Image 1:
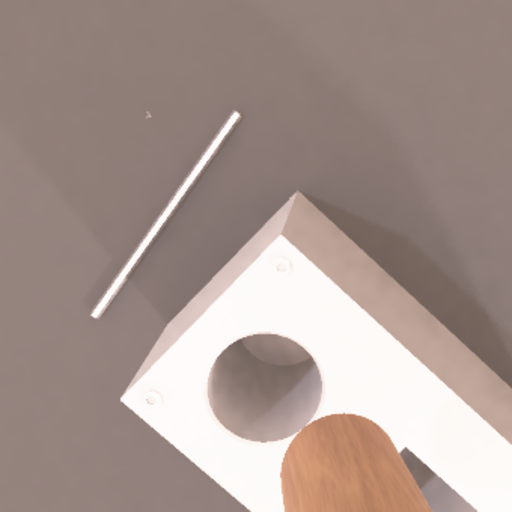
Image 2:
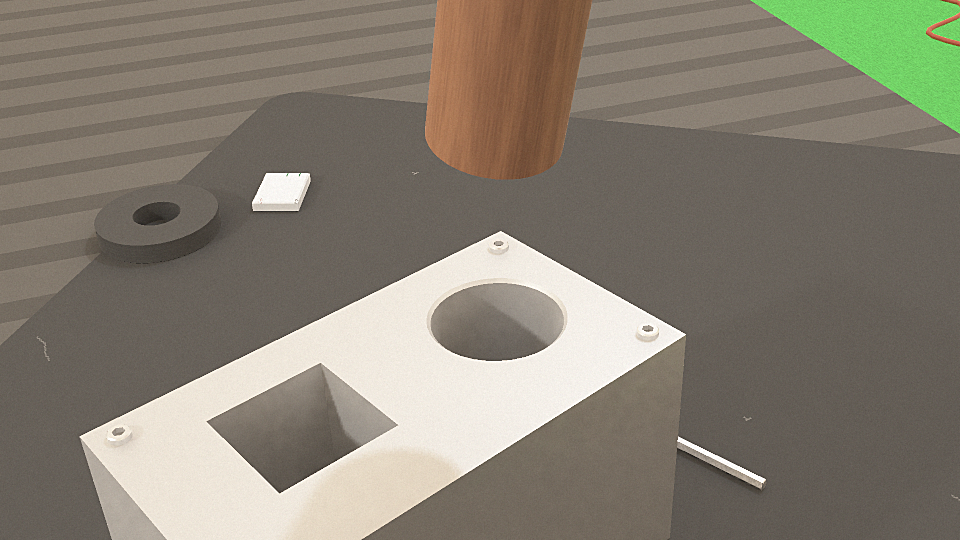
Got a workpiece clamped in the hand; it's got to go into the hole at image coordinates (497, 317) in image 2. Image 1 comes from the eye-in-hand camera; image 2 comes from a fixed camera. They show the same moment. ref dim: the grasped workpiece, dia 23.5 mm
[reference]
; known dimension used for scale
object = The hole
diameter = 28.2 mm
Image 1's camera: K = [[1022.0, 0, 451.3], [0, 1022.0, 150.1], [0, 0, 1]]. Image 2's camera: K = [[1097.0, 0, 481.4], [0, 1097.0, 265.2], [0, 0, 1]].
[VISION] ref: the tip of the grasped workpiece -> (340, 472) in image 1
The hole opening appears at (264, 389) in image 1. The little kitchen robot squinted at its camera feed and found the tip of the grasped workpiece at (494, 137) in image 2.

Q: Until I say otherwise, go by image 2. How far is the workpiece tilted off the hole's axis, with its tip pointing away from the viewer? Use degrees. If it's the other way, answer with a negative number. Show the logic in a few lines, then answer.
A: If it were straight, the workpiece would be seen about 64° from end-on
It's seen about 56° from end-on
Its rear end leans 64 - 56 = 8° toward the viewer, so its tip points away from the viewer
Answer: +8

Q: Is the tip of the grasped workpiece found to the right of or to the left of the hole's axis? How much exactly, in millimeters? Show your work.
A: Tip at (494, 137), hole at (497, 317)
Gap along the axis ≈ 52.0 mm
Pushed straight in, it lands at (502, 378)
Its miss has a component of 3.2 px to the right
Scale that way ≈ 4.94 px/mm
Offset = 3.2 / 4.94 = 0.6 mm
Answer: Right, 0.6 mm

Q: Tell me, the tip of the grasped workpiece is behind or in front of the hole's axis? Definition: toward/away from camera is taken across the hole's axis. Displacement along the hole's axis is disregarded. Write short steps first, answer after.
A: Image 2: tip at (494, 137), hole at (497, 317)
Image 1: tip at (340, 472), hole at (264, 389)
Let g be the gap along the axis, d the offset away from image 2's camera, and s the offset to the right in image 2
s ≈ 0.7 mm
In image 2 it looks 30.3 mm out along the axis: 0.81 g + 0.58 d = 30.3
In image 1 it looks 18.7 mm across the axis (right is positive): -0.93 d - 0.36 s = 18.7
Solving: g = 52.0 mm, d = -20.4 mm
Answer: In front

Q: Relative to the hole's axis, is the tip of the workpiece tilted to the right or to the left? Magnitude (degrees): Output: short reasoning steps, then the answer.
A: Tip at (494, 137)
20 mm back along its center line: (509, 32)
If it were straight, that would be at (490, 24)
The difference has a component of 18.9 px to the right
At about 6.33 px/mm, that's 18.9 / 6.33 = 3.0 mm
Its rear end leans asin(3.0 / 20) = 9° that way, so its tip points to the left
Answer: Left, 9 degrees
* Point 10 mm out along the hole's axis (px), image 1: (260, 405)
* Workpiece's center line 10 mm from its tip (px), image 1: (345, 488)
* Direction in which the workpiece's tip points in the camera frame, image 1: [-0.20, 0.02, 0.98]
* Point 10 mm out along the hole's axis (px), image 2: (495, 277)
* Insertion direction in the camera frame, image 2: [0.04, 0.84, 0.54]
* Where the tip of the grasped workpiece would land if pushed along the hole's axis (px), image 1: (346, 377)

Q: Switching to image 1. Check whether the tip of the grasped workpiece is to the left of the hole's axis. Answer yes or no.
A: No

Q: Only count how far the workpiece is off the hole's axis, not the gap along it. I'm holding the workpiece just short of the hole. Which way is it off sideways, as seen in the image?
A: Right.

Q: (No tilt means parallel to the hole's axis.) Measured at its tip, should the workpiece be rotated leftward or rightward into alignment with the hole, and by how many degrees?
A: Rightward, 6°

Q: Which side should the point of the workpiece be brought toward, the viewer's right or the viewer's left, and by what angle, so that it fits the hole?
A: The viewer's right, 6°
